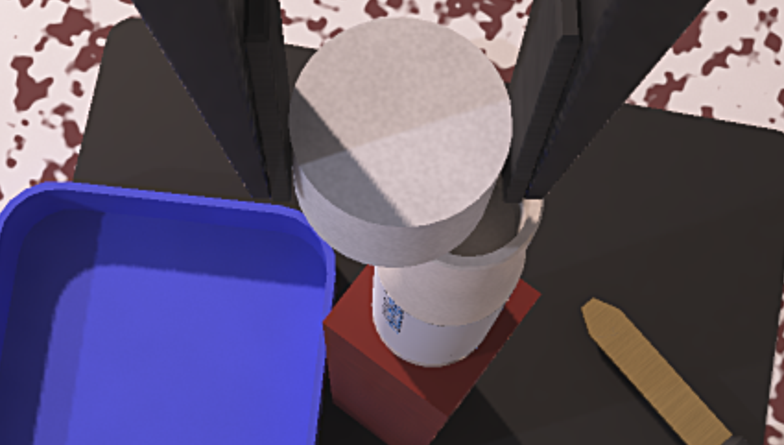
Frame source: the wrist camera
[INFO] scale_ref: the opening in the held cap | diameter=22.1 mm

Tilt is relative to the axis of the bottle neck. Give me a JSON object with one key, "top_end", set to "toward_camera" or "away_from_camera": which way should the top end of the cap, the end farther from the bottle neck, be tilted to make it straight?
{"top_end": "toward_camera"}
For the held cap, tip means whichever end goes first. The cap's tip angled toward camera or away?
toward
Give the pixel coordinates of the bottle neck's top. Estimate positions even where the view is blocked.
[468, 196]
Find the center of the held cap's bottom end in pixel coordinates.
[392, 172]
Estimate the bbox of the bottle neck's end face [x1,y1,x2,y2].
[395, 126, 541, 267]
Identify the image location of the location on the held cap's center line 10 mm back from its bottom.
[397, 142]
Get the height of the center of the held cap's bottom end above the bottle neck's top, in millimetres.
7.4
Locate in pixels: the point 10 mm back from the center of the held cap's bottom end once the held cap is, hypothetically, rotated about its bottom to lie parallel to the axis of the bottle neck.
[395, 144]
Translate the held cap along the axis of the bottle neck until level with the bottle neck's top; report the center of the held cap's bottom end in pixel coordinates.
[391, 191]
